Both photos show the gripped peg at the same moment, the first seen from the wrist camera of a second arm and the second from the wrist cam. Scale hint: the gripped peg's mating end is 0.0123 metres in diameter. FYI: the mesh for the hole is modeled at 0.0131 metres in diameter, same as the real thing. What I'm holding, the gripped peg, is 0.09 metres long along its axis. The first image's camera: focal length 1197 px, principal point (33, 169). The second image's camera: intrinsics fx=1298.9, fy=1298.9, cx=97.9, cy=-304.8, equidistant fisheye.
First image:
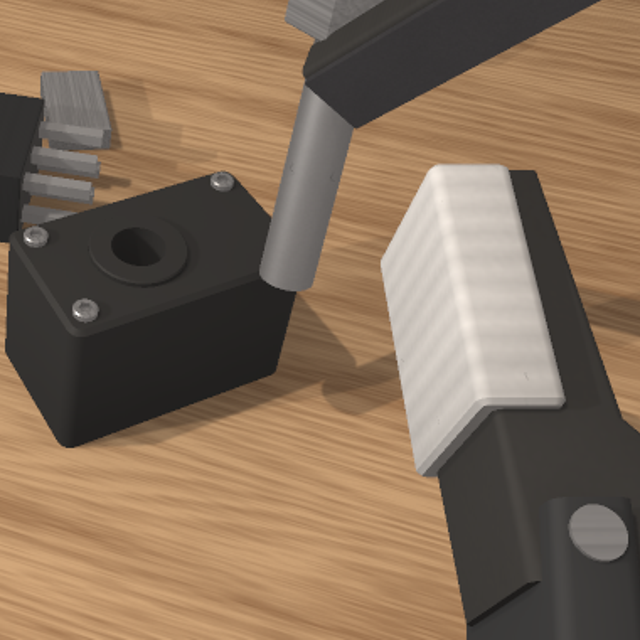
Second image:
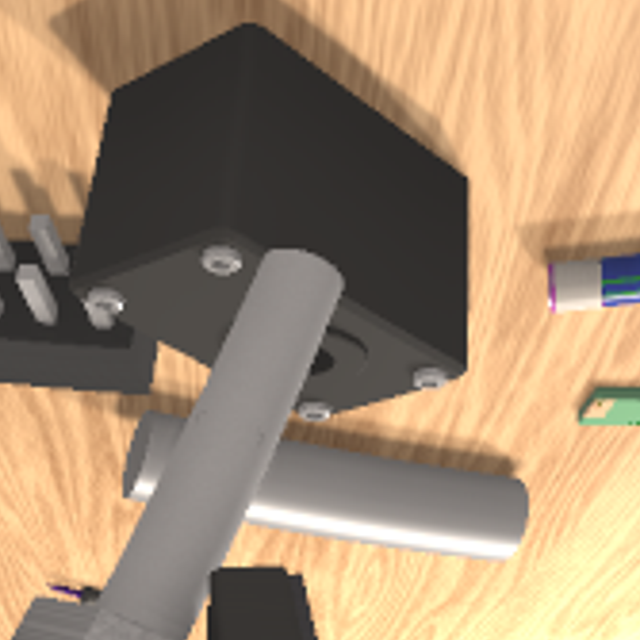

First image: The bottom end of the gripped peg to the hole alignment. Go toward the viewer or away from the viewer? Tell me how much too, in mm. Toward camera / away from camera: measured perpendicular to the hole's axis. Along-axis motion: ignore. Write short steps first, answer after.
The first image: tip at (286, 276), hole at (138, 246)
The second image: tip at (303, 272), hole at (295, 360)
Let g be the gap along the axis, d the offset away from the first image's camera, and s the offset to the right in the first image
s ≈ 34.4 mm
In the first image it looks -2.1 mm out along the axis: 0.73 g + 0.68 d - 0.06 s = -2.1
In the second image it looks -0.3 mm across the axis (right is positive): -1.0 d - 0.07 s = -0.3
Solving: g = 1.9 mm, d = -2.1 mm
So: away, 2.1 mm

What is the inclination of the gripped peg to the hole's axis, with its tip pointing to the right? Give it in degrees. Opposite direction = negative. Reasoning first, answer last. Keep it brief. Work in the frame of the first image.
Tip at (286, 276)
50 mm back along its center line: (337, 73)
If it were straight, that would be at (330, 101)
The difference has a component of 5.5 px to the right
At about 4.98 px/mm, that's 5.5 / 4.98 = 1.1 mm
Its rear end leans asin(1.1 / 50) = 1° that way, so its tip points to the left
So: -1

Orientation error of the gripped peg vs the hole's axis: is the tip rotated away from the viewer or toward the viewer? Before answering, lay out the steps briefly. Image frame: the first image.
If it were straight, the gripped peg would be seen about 47° from end-on
It's seen about 62° from end-on
Its rear end leans 62 - 47 = 15° away from the viewer, so its tip points toward the viewer
So: toward
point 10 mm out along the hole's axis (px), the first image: (142, 215)
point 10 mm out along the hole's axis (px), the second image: (290, 413)
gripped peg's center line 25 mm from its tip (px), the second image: (239, 417)
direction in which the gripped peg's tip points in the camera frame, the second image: [0.43, -0.55, 0.72]
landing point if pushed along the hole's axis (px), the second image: (304, 262)
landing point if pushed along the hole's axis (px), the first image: (284, 282)
